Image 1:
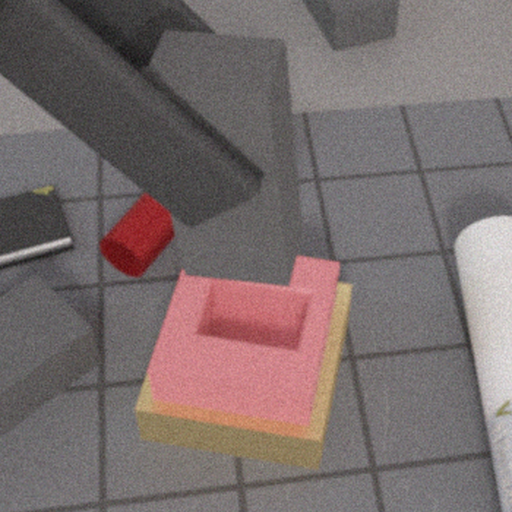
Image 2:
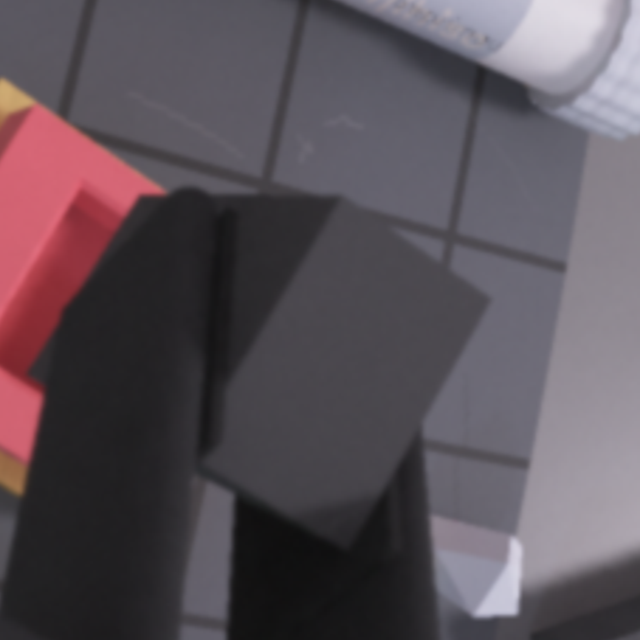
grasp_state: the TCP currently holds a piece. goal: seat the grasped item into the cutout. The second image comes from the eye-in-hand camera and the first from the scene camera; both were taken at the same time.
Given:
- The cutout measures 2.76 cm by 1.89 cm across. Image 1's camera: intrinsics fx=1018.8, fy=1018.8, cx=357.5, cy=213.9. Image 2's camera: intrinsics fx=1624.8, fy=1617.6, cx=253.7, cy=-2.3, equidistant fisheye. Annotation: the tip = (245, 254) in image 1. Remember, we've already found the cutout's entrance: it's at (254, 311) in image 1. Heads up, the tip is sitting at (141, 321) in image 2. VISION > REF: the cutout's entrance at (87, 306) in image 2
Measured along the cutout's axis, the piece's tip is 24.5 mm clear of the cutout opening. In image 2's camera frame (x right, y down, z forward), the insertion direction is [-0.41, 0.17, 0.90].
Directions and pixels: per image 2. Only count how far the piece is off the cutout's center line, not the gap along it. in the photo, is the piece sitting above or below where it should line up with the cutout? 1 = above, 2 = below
2
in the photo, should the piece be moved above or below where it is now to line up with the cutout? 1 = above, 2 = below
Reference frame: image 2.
1
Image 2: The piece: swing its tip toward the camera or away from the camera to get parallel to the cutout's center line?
toward
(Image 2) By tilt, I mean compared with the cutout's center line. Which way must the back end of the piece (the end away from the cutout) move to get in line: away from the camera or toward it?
Away from the camera
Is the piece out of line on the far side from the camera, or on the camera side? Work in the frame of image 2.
On the camera side, 1 mm.
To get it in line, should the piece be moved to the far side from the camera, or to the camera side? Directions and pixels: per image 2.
To the far side from the camera, 1 mm.
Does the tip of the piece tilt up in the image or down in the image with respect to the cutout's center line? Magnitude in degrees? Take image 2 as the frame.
3.6° up
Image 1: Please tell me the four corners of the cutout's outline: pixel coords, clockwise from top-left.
(213, 276), (310, 292), (297, 348), (195, 331)
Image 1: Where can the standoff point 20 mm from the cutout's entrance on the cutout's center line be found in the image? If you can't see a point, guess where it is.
(253, 266)
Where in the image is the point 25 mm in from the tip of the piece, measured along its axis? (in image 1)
(234, 185)
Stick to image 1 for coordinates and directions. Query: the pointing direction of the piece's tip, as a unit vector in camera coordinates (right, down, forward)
[0.02, 0.68, 0.74]
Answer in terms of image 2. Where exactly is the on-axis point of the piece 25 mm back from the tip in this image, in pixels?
(207, 339)
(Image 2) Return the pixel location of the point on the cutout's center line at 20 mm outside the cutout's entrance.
(136, 307)
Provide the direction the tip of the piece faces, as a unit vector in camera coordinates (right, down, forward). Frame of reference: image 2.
[-0.35, 0.11, 0.93]
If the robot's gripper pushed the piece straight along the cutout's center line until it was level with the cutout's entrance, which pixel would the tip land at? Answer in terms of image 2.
(80, 318)
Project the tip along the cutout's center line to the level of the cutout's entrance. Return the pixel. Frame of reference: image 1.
(247, 310)
